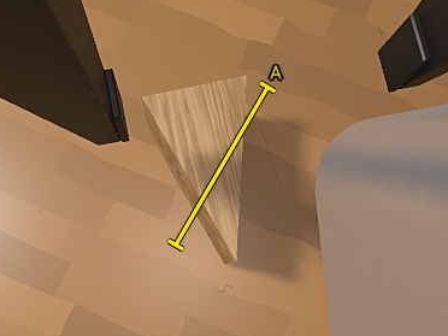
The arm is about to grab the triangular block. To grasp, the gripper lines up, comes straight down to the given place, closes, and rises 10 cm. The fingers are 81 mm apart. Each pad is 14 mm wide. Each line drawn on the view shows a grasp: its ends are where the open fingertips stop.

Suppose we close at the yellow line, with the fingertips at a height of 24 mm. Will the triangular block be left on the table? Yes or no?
No
